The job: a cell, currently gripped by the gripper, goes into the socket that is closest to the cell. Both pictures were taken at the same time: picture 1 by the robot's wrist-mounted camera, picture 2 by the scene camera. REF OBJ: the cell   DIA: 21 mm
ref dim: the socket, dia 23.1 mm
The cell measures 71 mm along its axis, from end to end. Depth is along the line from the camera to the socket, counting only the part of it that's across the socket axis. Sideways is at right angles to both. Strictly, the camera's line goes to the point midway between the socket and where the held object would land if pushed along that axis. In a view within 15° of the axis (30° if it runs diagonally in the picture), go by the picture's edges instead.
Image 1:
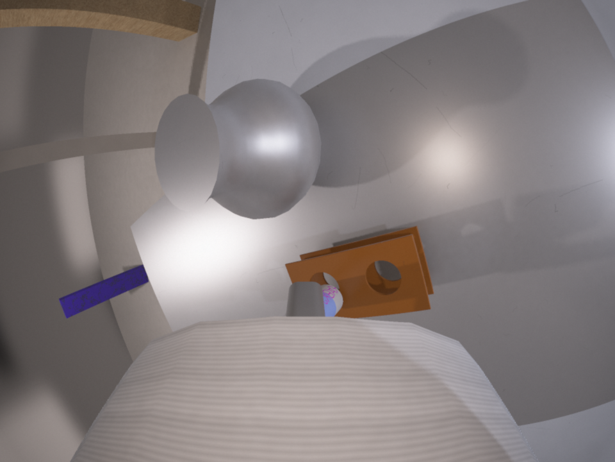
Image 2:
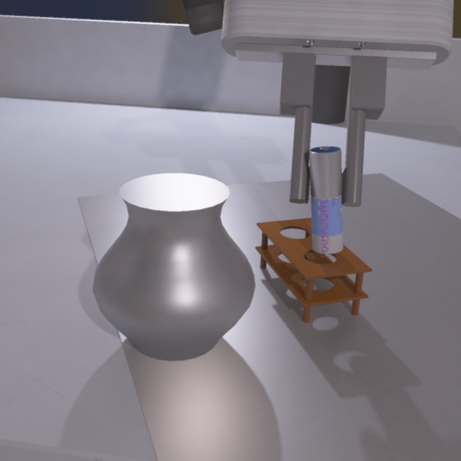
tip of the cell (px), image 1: (328, 298)
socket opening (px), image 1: (324, 287)
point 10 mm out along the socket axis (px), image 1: (317, 294)
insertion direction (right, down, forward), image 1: [0.50, -0.25, 0.83]
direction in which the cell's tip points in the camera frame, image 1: [0.44, -0.15, 0.89]
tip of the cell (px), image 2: (327, 248)
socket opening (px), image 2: (320, 256)
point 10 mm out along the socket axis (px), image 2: (321, 243)
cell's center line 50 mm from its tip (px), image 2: (325, 178)
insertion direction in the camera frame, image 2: [-0.03, 0.92, 0.40]
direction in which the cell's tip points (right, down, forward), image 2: [0.08, 0.94, 0.33]
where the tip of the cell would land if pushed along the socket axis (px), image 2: (327, 253)
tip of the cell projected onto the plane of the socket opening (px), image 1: (330, 296)
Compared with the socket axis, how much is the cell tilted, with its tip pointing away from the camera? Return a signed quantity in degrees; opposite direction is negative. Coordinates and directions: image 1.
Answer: 8
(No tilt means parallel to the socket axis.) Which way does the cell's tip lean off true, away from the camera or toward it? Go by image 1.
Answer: Away
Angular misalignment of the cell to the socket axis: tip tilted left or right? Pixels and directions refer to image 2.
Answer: right
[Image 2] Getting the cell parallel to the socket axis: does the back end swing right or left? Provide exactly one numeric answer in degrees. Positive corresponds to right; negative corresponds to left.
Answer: 7
